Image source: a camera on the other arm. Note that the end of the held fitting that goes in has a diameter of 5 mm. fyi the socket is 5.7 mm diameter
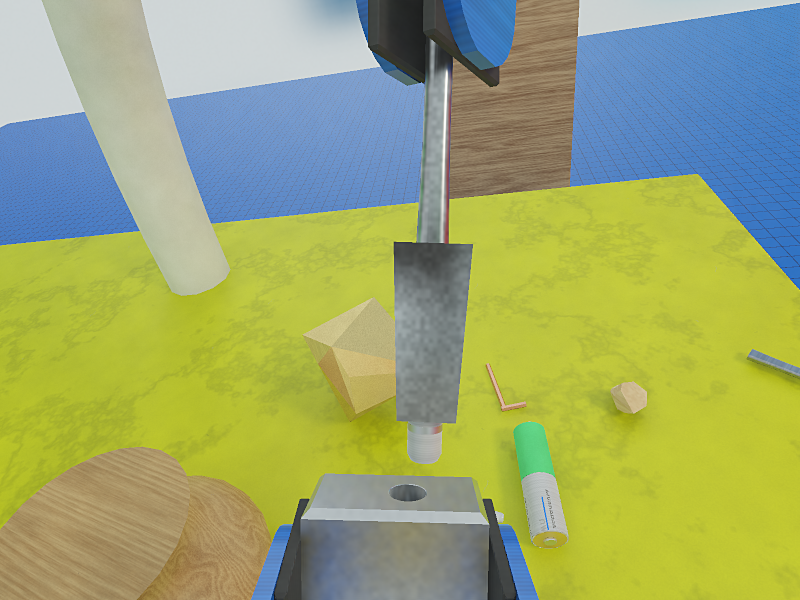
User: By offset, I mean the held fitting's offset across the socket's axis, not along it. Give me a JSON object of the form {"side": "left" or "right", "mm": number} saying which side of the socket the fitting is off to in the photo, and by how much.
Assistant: {"side": "right", "mm": 2.4}

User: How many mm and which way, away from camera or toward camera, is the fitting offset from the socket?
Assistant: 3.0 mm toward the camera.

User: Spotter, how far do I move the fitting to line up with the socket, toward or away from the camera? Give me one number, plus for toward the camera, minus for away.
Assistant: -3.0 mm
